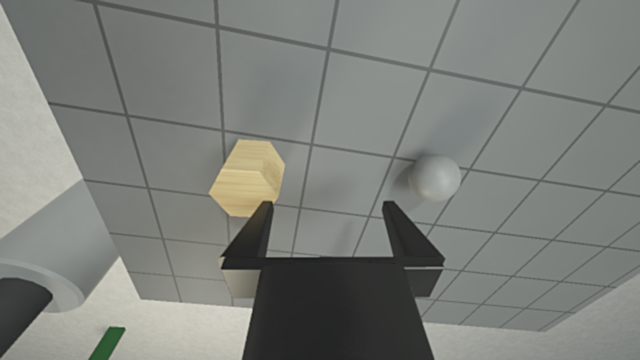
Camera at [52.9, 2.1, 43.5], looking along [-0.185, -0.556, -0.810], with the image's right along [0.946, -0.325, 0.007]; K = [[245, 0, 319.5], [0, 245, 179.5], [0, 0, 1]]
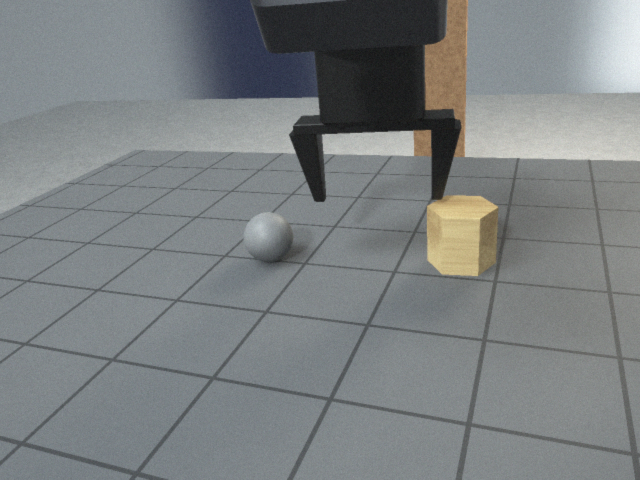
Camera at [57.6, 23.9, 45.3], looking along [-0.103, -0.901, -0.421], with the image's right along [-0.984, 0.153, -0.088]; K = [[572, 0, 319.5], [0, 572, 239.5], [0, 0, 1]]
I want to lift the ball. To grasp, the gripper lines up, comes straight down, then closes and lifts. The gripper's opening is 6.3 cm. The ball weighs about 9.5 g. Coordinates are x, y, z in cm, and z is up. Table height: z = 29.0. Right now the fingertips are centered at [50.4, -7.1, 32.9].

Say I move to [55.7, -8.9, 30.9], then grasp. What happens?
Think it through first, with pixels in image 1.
Open fingertips: [365, 183] and [463, 183]
Their height above the table: 1.9 cm
Way in: clear.
The fingers overlap it by 1.3 cm from their tips.
Width at the pads: 3.0 cm
Once gripped, the pads press on it about 10° from head-on.
Weight: about 9.5 g
Center of mass: [433, 177], 0.2 cm horizontally from the middle of where it's gripped
The pads can hold that.
Answer: It's held firmly, and lifts cleanly.
